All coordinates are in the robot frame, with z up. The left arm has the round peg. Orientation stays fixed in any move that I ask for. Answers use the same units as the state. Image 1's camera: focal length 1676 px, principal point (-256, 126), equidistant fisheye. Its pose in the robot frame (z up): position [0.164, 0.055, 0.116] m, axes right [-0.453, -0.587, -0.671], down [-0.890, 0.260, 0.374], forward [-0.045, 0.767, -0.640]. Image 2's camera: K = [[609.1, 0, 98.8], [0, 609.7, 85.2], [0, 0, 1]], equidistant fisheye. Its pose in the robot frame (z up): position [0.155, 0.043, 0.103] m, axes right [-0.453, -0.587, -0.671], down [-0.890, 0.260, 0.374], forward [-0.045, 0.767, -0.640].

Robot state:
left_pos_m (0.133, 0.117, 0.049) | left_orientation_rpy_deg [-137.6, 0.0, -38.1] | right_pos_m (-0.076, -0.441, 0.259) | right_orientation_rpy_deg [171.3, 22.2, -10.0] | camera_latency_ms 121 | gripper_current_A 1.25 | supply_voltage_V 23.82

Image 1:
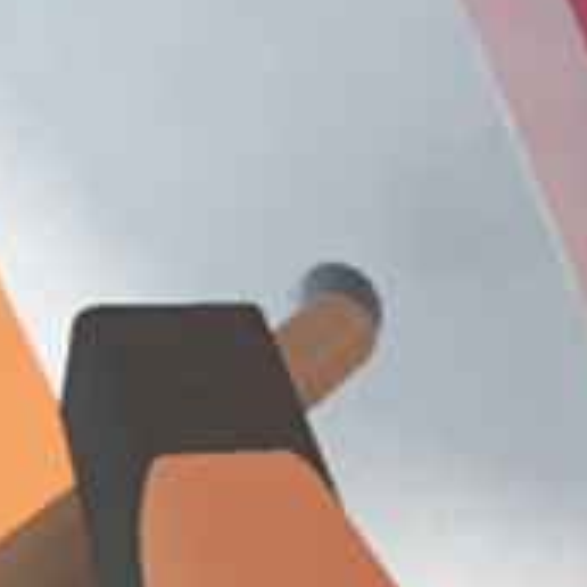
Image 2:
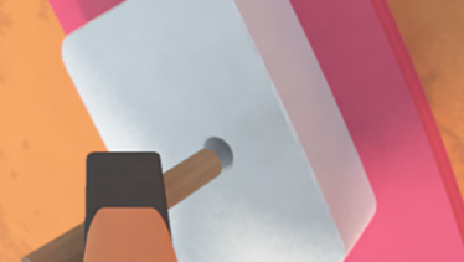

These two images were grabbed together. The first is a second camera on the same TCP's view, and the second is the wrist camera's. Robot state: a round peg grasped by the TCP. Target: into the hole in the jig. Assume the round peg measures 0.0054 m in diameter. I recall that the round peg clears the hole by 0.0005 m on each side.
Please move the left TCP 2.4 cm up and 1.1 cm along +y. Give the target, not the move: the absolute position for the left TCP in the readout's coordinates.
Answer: (0.133, 0.128, 0.073)
